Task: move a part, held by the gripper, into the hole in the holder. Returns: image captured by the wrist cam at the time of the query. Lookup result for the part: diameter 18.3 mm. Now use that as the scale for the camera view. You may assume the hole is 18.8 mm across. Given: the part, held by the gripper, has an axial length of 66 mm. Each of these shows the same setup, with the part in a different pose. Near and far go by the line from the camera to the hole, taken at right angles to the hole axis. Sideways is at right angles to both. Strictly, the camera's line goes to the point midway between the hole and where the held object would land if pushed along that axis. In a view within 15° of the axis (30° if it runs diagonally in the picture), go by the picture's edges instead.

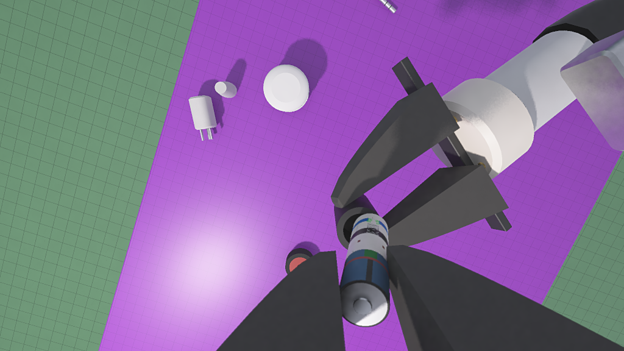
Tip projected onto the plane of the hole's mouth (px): (369, 228)
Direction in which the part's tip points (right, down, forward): [0.19, -0.23, 0.96]

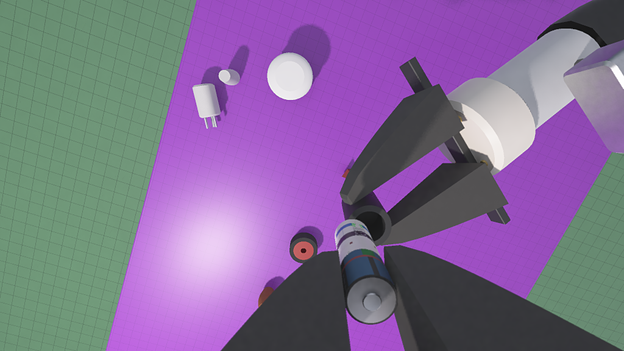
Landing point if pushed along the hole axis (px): (349, 227)
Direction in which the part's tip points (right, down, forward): [-0.01, -0.15, 0.99]

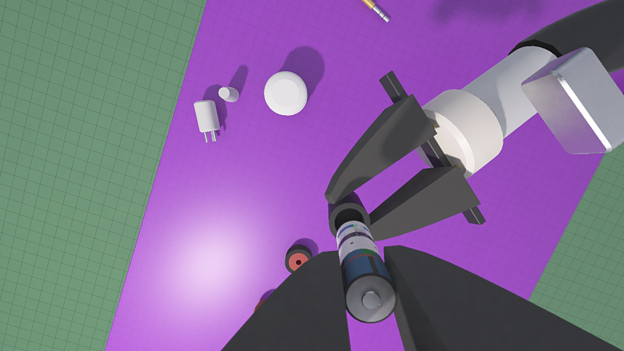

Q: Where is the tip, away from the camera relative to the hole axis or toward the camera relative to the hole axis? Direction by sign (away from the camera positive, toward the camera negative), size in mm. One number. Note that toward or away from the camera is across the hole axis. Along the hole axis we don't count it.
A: 0.0
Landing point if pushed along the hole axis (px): (349, 223)
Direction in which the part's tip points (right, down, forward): [0.01, -0.12, 0.99]

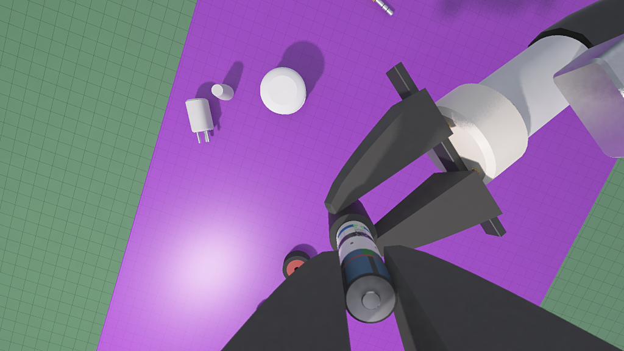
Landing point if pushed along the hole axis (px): (353, 237)
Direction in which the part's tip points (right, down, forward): [0.01, -0.12, 0.99]
